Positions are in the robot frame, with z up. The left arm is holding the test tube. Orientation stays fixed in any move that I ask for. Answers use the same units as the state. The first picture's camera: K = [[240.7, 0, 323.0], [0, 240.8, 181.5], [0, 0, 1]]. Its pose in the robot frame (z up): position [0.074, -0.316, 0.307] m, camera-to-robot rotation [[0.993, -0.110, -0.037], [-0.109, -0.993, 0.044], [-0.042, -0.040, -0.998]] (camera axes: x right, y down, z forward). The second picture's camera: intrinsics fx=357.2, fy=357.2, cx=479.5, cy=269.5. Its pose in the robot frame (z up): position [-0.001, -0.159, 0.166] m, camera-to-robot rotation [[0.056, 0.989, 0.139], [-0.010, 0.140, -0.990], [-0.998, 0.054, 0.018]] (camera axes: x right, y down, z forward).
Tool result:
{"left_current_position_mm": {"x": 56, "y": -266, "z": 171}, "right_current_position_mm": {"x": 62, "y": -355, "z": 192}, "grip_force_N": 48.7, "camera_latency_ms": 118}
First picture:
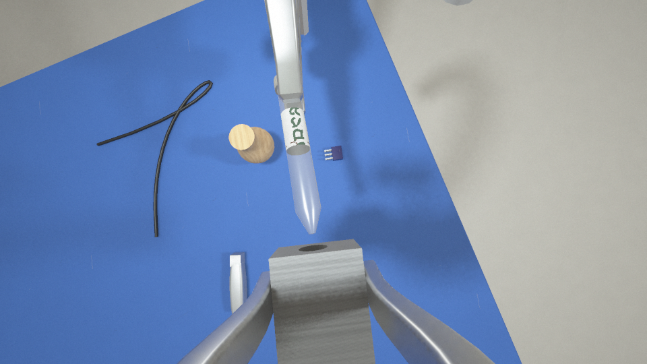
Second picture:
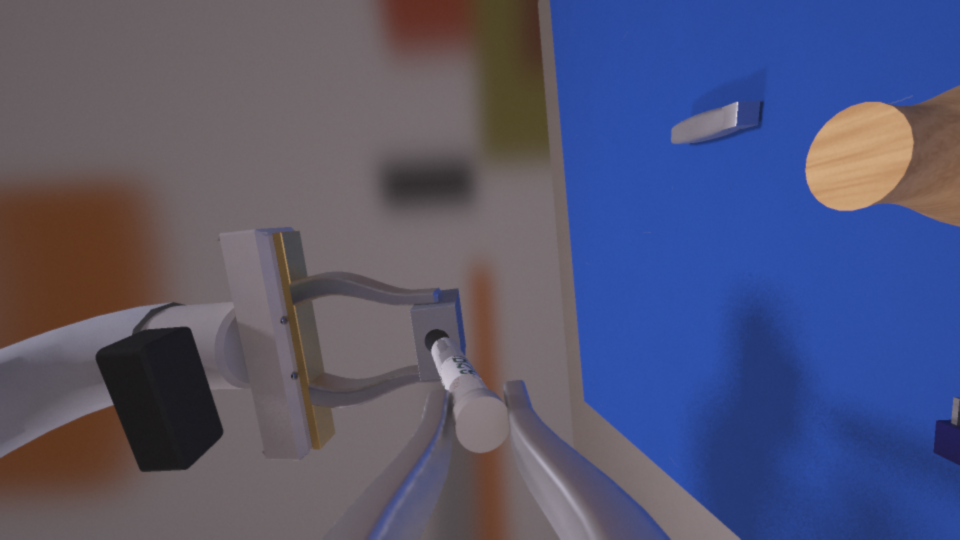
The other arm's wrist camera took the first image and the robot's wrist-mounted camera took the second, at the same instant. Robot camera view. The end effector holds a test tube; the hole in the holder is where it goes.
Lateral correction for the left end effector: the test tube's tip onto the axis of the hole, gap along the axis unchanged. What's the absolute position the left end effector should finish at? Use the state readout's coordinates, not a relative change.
{"x": 56, "y": -266, "z": 174}

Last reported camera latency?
118 ms

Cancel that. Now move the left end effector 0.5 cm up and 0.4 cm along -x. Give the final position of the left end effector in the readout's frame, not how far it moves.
{"x": 52, "y": -266, "z": 176}
